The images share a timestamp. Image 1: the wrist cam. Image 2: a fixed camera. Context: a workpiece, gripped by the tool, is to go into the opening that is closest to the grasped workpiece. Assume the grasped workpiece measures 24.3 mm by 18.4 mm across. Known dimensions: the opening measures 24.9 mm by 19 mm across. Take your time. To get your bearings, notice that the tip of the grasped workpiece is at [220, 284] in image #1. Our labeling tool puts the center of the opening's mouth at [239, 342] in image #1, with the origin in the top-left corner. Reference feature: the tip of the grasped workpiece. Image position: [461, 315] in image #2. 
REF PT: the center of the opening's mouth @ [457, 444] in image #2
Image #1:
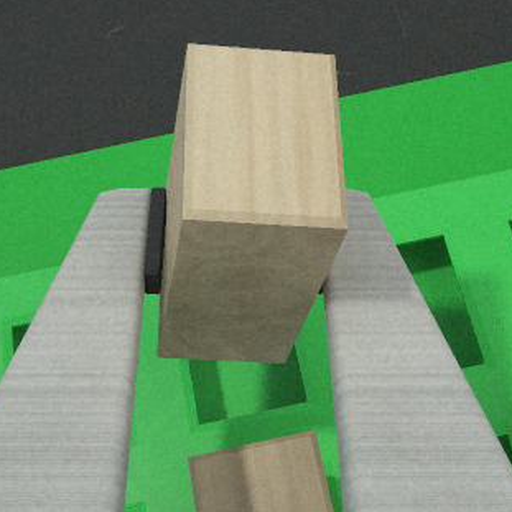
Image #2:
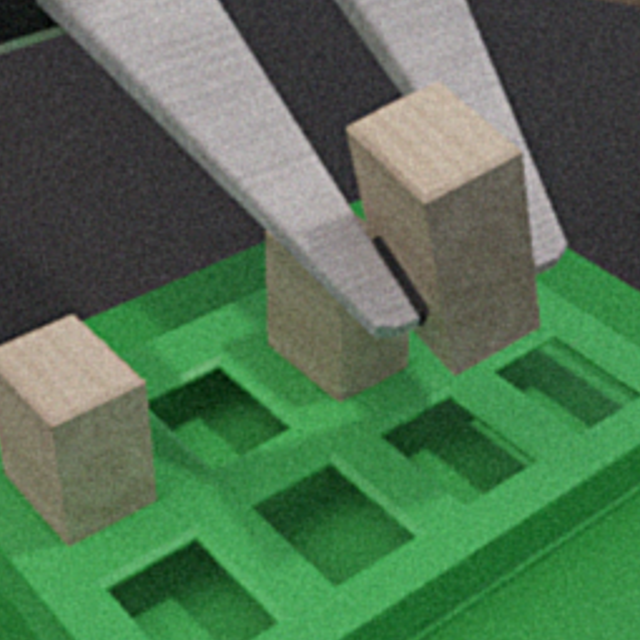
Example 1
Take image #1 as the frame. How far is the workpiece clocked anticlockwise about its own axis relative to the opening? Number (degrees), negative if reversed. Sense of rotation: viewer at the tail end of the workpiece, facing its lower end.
-10

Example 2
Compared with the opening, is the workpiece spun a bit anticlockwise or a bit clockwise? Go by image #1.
clockwise

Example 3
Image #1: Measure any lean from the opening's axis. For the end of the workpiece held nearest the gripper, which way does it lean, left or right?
right

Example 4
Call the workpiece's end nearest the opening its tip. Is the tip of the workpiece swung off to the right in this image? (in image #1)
No.

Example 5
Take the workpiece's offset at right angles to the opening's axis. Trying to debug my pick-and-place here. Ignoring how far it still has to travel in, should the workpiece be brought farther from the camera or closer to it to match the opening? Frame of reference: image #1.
Farther

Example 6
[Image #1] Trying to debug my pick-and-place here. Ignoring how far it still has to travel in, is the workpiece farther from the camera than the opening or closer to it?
Closer
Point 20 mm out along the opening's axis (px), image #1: [226, 300]
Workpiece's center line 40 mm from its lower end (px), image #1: [261, 140]
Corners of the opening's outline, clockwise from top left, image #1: [176, 289], [277, 267], [307, 400], [197, 423]
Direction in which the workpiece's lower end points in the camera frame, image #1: [-0.13, 0.56, 0.82]
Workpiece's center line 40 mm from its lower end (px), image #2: [433, 148]
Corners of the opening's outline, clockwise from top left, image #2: [378, 431], [449, 391], [537, 458], [465, 502]
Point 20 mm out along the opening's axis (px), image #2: [464, 365]
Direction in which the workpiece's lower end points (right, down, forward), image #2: [0.16, 0.69, 0.70]
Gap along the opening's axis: 30.6 mm
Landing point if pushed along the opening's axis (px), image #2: [450, 439]
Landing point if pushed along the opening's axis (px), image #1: [241, 352]

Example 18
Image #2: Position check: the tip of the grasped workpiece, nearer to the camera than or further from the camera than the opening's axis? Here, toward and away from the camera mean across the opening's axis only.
Further

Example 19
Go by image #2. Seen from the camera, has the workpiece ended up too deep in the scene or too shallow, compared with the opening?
Too deep

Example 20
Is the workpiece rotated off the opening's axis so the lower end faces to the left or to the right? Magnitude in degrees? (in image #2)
Right, 9 degrees

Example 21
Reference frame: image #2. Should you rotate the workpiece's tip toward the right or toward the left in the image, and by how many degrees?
Toward the left, 9°

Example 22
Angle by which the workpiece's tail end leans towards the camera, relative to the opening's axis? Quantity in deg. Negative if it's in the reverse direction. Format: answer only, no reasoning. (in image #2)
10

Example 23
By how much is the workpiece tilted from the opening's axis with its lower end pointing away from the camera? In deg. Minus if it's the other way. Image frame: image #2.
10

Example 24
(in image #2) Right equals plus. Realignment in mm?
1.3 mm

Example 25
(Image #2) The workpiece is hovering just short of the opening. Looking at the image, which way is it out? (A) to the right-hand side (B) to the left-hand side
B
